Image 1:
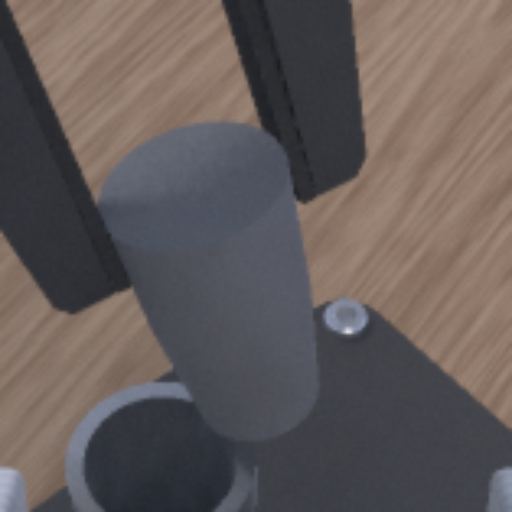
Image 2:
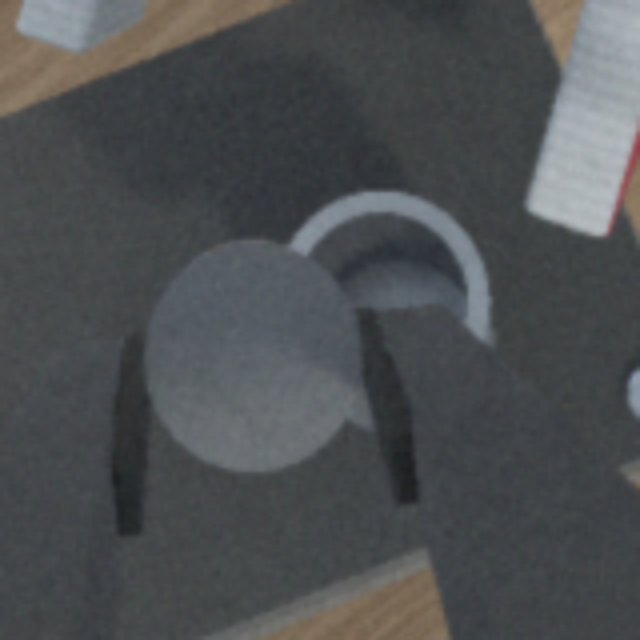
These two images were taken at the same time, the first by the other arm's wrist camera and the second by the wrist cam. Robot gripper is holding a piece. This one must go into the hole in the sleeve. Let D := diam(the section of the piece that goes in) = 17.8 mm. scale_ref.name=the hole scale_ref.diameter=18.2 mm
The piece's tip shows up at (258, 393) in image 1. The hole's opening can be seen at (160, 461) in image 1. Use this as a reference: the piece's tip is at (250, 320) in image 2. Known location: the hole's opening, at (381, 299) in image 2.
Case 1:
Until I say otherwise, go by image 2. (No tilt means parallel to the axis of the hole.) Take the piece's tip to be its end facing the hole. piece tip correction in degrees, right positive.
8
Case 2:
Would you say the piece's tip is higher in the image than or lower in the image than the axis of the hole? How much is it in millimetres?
Lower, 2.4 mm
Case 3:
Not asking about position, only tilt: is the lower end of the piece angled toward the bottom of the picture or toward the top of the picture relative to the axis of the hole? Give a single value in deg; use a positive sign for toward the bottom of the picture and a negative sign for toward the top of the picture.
-13
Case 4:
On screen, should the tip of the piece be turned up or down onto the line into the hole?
down
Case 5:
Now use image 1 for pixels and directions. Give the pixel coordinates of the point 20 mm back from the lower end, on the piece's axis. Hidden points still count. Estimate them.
(219, 268)
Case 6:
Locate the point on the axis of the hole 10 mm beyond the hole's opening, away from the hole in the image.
(154, 417)
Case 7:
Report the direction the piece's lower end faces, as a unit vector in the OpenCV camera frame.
[0.21, 0.56, 0.80]
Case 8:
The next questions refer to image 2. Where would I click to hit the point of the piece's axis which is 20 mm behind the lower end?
(252, 342)
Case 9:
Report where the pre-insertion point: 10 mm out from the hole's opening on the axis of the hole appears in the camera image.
(374, 285)
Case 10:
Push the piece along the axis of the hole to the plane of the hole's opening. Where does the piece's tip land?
(255, 325)
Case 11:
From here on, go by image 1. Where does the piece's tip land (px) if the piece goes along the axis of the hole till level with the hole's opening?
(258, 411)
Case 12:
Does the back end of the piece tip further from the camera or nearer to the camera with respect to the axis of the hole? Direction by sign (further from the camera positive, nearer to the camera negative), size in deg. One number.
+10
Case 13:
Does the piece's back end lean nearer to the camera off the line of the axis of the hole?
No
